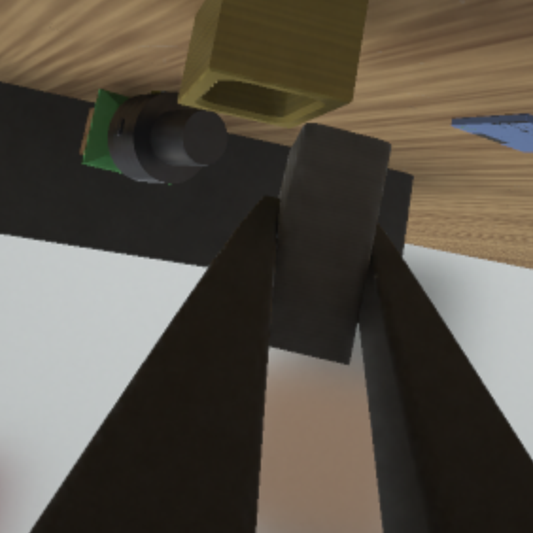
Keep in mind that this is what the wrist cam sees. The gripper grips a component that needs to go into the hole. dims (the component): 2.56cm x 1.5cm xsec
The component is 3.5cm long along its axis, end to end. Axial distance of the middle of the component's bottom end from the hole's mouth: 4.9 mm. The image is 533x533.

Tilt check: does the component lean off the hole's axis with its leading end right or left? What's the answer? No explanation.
right

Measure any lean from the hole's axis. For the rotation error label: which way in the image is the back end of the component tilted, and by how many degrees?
Left, 3°

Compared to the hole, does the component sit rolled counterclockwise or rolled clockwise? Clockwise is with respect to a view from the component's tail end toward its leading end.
counterclockwise

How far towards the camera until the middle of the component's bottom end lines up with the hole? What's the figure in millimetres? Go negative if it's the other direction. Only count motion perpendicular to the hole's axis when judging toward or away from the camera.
3.4

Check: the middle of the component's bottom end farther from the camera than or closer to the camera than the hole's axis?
farther

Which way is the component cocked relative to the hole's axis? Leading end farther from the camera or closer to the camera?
farther

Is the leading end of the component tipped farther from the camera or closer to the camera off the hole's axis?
farther

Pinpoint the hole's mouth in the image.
[255, 103]

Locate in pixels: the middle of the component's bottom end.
[337, 149]

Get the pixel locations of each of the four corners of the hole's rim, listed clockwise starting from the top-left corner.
[197, 105], [225, 79], [324, 102], [279, 123]

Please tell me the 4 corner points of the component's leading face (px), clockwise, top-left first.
[306, 120], [395, 143], [362, 173], [287, 154]

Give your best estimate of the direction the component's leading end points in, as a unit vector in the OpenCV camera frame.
[0.22, -0.93, 0.31]

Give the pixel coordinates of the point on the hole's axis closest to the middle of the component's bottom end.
[250, 131]

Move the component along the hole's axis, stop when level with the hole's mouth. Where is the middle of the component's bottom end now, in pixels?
[341, 122]
